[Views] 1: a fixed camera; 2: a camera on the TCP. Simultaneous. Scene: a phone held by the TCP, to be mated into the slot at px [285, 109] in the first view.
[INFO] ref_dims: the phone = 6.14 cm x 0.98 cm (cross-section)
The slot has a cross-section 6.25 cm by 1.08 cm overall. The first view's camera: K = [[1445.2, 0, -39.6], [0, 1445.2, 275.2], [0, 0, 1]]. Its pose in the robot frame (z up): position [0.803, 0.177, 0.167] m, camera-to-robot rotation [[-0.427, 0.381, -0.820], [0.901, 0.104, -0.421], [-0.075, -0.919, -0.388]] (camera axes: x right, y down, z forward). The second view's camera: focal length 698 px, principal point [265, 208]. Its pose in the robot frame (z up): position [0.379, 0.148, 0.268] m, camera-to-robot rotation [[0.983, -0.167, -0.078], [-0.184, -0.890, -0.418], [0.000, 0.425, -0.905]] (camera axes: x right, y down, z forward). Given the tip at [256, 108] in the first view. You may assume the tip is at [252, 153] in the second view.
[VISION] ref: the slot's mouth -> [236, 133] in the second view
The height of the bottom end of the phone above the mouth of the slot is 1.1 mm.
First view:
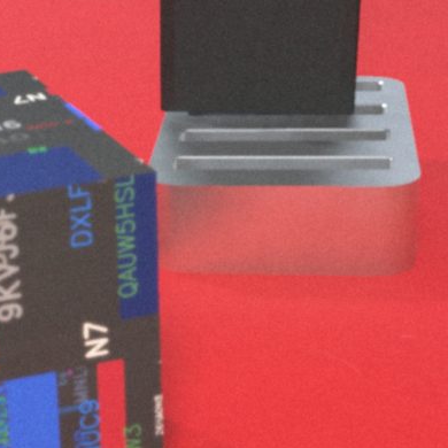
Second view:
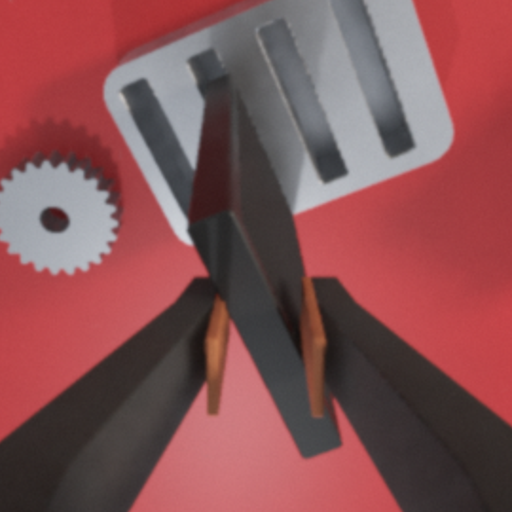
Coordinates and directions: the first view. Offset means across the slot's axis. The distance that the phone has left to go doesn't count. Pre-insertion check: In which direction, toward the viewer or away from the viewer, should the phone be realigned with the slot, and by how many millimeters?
Away from the viewer, 2.0 mm

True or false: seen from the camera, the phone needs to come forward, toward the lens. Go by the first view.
False
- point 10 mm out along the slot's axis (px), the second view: [235, 142]

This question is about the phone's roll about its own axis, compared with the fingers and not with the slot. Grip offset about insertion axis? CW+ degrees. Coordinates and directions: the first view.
-22.6°

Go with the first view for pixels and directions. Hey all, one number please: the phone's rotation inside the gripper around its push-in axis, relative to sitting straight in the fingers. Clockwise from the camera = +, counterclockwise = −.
-22.6°

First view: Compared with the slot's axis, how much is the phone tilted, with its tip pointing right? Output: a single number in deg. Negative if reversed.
-1.2

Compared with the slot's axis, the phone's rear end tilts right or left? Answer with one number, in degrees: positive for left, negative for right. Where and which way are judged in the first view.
-1.2

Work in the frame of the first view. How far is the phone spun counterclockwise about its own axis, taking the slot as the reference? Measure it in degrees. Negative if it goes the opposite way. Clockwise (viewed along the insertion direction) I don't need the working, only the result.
-0.6
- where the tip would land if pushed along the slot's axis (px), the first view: [256, 112]
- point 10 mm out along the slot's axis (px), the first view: [285, 79]

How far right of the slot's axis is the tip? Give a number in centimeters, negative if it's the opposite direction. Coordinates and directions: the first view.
-0.93

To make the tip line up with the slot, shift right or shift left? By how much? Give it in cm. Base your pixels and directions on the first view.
0.93 cm right
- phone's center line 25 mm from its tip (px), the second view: [254, 177]

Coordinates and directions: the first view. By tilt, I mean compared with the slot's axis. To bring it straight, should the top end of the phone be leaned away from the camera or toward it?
Lean it 3.5 degrees away from the camera.

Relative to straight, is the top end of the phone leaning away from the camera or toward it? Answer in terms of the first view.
It leans 3.5 degrees toward the camera.
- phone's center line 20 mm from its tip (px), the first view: [257, 49]
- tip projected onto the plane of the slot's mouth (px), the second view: [252, 152]
